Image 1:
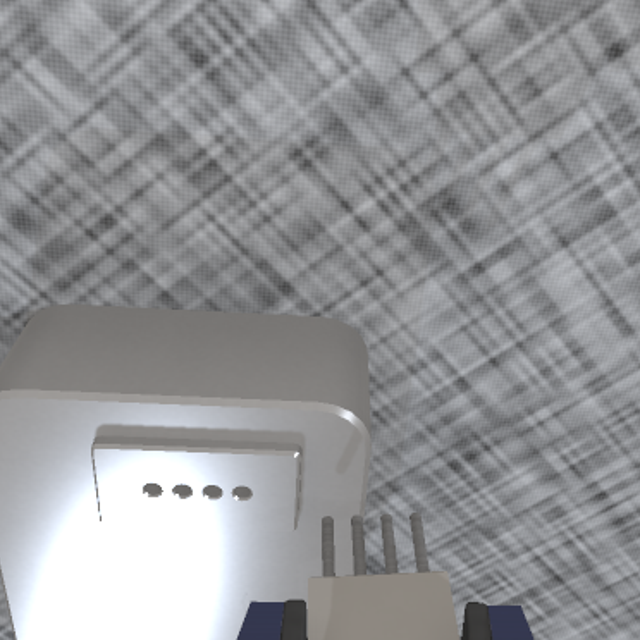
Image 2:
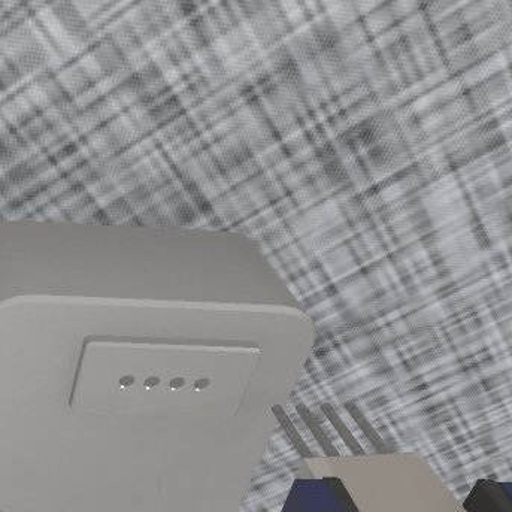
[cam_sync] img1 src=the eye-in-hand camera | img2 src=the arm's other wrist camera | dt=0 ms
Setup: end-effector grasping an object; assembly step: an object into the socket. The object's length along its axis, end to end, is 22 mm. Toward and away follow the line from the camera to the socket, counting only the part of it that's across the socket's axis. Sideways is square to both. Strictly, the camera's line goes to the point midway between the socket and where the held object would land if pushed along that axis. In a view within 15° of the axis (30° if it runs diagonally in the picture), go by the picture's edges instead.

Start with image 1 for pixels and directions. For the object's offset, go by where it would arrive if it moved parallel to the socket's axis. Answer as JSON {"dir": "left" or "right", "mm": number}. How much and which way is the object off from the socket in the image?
{"dir": "right", "mm": 20.8}
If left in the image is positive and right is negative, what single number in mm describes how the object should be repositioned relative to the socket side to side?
+20.8 mm
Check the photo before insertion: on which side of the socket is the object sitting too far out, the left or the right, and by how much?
The right, 20.8 mm
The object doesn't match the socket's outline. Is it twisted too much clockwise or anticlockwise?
anticlockwise
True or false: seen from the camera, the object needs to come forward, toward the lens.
True
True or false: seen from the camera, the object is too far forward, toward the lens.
False
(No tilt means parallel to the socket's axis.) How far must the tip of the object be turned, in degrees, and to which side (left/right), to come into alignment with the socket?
3 degrees, right
